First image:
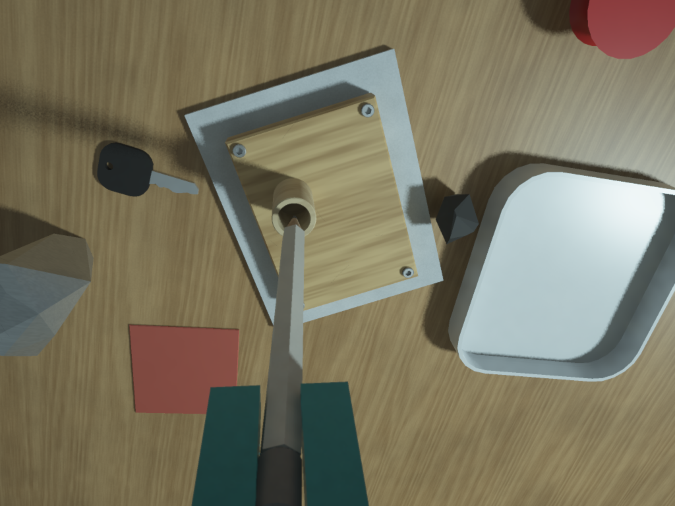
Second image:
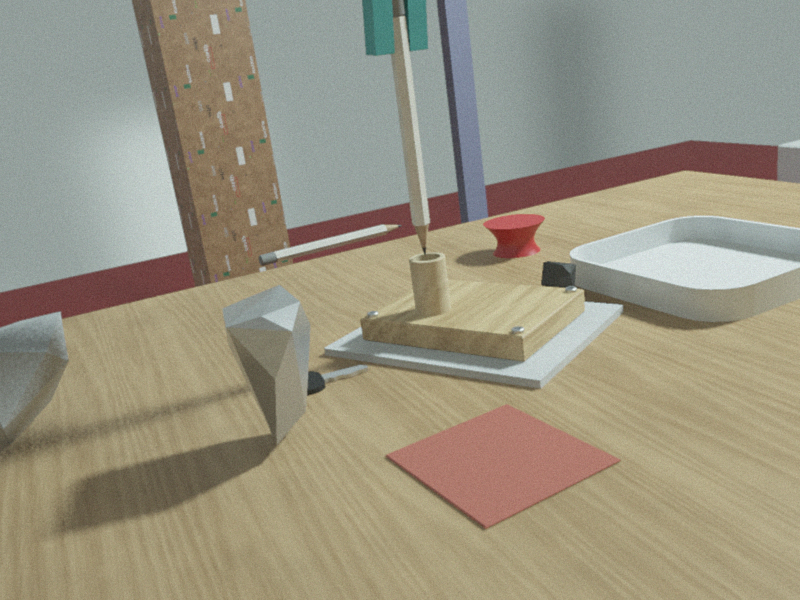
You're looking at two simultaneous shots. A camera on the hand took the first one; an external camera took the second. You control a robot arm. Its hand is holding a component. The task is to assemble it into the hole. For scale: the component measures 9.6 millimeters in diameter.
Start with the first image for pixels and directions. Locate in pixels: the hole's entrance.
(294, 219)

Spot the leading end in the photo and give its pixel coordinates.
(294, 216)

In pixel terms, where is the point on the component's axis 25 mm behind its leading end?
(293, 241)

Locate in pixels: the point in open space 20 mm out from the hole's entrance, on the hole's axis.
(294, 236)

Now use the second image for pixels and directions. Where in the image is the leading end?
(424, 254)

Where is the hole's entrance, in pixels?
(426, 257)

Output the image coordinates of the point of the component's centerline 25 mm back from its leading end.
(419, 211)

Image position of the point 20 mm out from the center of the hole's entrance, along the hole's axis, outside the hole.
(422, 222)

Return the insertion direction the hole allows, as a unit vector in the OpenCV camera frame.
[0.13, 0.94, 0.31]

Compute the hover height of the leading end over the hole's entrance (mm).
1.4

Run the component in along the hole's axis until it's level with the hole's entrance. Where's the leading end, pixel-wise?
(425, 256)

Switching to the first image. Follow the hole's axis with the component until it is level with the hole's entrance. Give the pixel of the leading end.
(294, 215)

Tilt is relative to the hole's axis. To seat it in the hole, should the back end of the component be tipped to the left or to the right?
right

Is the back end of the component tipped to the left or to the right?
left

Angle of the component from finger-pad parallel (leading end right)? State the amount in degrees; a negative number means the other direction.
3

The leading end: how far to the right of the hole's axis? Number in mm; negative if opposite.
0.3

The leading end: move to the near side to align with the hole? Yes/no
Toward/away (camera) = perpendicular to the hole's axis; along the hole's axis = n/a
no

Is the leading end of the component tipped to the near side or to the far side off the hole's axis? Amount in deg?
4° to the near side

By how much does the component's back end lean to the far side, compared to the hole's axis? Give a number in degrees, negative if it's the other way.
4
